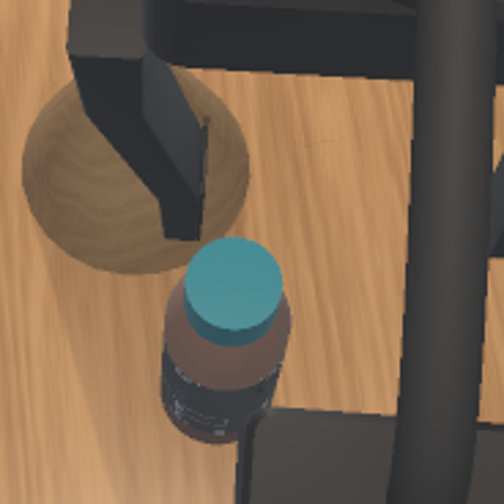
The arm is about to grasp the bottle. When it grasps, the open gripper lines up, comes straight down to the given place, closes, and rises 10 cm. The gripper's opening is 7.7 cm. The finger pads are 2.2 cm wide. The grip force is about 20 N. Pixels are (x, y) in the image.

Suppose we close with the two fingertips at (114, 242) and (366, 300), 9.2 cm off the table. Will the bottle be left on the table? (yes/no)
no
